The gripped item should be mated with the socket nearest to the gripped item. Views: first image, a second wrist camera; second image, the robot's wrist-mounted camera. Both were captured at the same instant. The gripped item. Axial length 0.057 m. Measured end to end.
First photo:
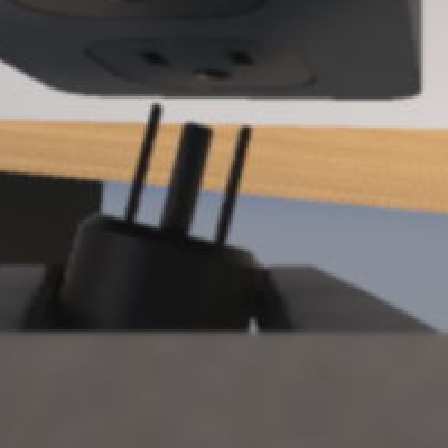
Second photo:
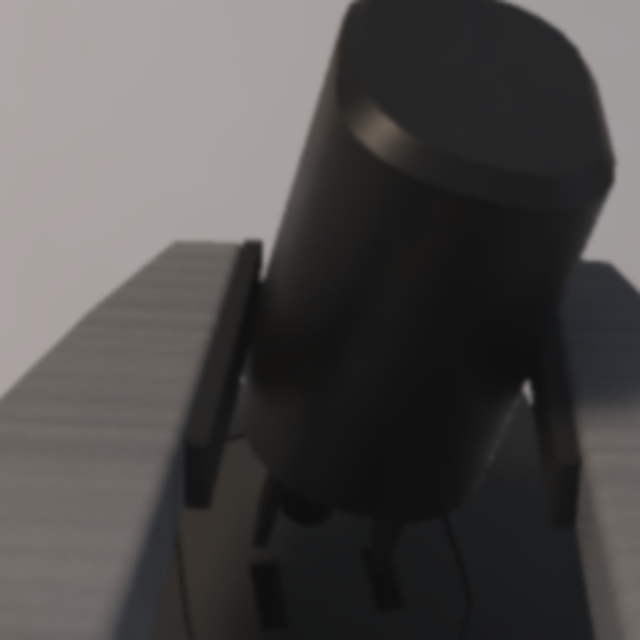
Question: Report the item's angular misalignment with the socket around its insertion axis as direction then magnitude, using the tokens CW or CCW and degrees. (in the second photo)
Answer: CW 16
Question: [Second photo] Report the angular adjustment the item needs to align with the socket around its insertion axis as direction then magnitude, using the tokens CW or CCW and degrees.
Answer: CCW 16
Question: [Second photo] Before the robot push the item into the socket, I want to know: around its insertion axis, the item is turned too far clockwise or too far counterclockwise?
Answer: Too far clockwise
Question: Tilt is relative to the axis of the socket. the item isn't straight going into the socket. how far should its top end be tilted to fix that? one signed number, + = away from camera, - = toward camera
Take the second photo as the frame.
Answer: -3°
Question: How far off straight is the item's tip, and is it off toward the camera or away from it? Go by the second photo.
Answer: 3°, toward the camera
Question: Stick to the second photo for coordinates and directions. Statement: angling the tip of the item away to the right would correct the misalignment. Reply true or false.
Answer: true
